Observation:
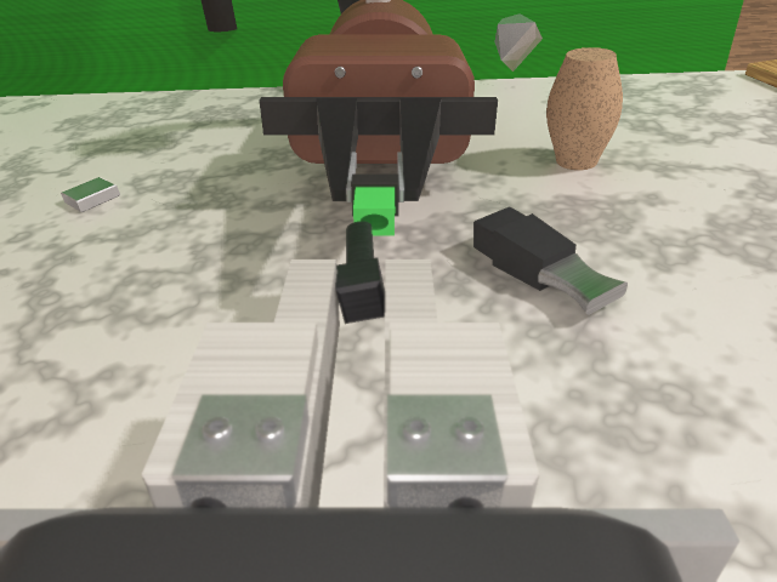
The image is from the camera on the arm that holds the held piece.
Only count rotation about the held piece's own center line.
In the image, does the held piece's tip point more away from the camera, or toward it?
Away

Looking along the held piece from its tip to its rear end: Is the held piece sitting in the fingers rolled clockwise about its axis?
Yes

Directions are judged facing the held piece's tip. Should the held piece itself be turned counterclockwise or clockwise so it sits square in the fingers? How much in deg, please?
10° counterclockwise

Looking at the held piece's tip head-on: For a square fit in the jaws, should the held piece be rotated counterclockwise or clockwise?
Counterclockwise
